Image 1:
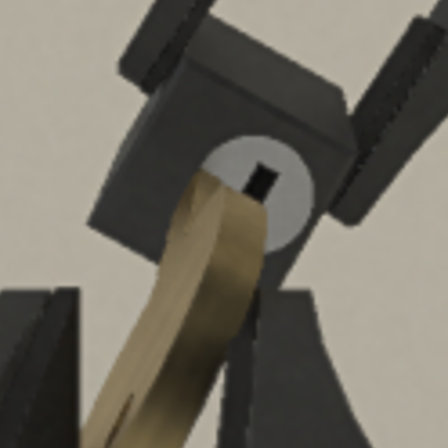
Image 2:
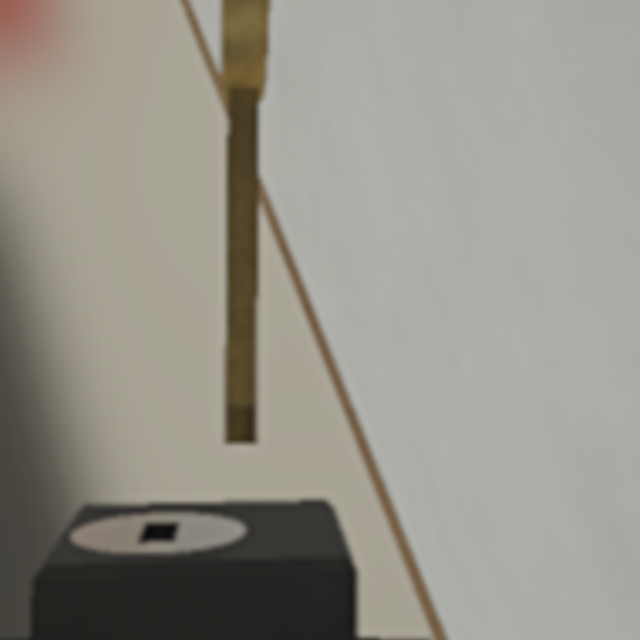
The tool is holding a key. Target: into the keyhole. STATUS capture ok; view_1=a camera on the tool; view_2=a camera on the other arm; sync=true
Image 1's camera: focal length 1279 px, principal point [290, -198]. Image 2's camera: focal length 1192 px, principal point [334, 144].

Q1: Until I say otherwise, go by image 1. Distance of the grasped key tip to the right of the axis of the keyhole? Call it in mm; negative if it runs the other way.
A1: -5.6
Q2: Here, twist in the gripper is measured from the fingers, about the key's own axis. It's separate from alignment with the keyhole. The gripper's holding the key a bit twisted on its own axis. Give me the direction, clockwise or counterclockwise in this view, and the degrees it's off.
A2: Clockwise, 29°
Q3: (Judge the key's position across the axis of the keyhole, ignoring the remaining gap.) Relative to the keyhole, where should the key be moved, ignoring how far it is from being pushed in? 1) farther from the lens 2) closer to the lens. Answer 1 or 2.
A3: 1
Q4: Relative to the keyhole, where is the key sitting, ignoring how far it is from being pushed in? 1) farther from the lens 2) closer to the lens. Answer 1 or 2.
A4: 2
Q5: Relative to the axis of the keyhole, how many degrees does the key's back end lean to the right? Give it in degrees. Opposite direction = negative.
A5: -1
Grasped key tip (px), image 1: [198, 191]
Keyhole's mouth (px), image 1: [253, 194]
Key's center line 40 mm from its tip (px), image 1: [153, 386]
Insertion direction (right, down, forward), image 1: [-0.01, -0.01, 1.00]
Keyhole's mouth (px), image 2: [159, 532]
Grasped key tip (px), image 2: [240, 442]
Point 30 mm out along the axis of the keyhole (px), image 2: [162, 119]
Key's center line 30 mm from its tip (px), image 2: [242, 42]
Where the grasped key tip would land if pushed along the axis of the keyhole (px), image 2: [240, 528]
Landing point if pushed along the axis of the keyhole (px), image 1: [201, 173]
